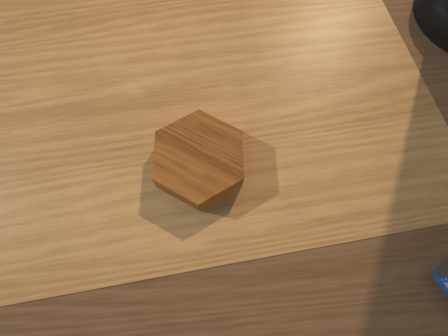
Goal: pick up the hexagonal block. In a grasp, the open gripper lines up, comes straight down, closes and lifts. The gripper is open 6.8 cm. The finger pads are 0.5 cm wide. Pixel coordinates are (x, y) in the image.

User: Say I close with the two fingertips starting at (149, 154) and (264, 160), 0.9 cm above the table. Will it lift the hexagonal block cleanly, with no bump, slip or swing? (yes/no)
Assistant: yes
